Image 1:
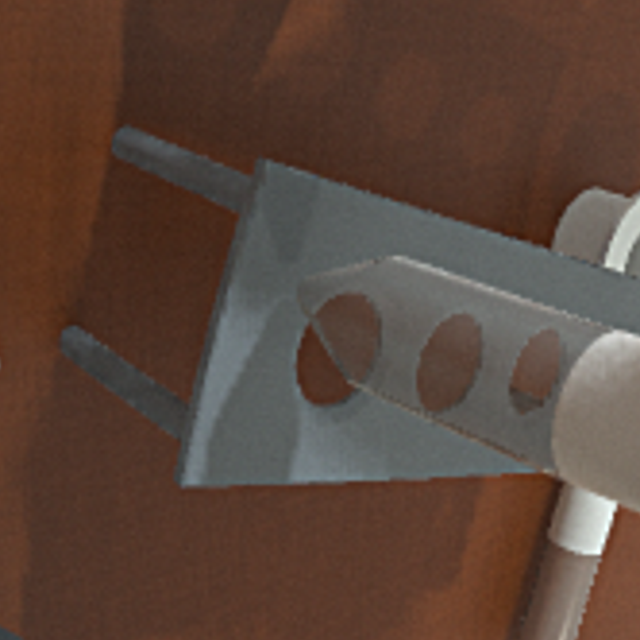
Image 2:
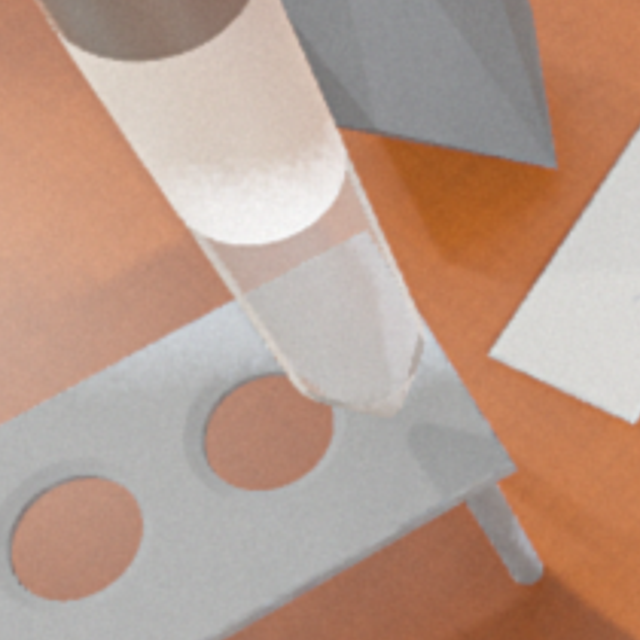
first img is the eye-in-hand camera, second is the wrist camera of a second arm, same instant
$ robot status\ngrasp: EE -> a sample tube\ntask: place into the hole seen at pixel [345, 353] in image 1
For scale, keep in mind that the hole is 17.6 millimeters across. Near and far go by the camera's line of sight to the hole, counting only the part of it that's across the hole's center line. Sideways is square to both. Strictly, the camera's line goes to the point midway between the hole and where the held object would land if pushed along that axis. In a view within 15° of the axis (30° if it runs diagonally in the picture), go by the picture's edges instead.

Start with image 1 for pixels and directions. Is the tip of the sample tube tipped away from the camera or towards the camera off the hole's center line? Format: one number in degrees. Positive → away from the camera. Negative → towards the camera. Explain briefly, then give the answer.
If it were straight, the sample tube would be seen about 45° from end-on
It's seen about 42° from end-on
Its tail end leans 45 - 42 = 3° towards the camera, so its tip points away from the camera
Answer: 3
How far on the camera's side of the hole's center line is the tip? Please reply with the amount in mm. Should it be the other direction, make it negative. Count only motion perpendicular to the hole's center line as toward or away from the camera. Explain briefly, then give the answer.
Image 1: tip at (308, 291), hole at (345, 353)
Image 2: tip at (386, 403), hole at (264, 426)
Let g be the gap along the axis, d the offset away from image 1's camera, and s the offset downward in image 1
s ≈ -5.3 mm
In image 1 it looks -8.0 mm out along the axis: 0.75 g + 0.66 d + 0.02 s = -8.0
In image 2 it looks 13.5 mm across the axis (right is positive): -0.93 d + 0.37 s = 13.5
Solving: g = 4.1 mm, d = -16.6 mm
Answer: 16.6
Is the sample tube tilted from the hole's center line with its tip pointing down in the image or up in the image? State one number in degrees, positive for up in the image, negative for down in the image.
-2
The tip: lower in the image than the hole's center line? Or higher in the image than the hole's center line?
Higher
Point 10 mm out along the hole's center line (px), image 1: (393, 377)
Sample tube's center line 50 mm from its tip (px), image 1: (616, 415)
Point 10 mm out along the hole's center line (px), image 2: (232, 389)
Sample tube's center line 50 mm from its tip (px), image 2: (248, 154)
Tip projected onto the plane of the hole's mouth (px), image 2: (395, 417)
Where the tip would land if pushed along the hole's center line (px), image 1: (288, 282)
